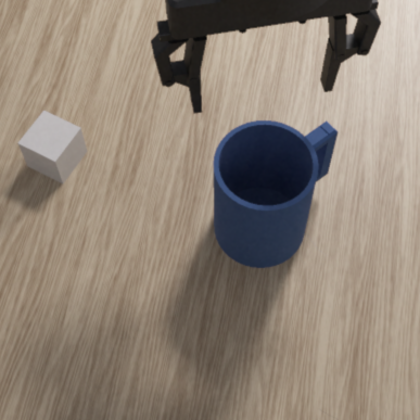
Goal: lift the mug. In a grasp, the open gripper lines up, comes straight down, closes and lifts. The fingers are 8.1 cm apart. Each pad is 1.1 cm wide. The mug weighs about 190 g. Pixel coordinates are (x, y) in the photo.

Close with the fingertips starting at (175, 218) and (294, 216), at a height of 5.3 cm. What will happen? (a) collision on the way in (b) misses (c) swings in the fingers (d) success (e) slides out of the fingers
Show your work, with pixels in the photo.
Way in: a finger hits the mug at (299, 197).
Answer: a
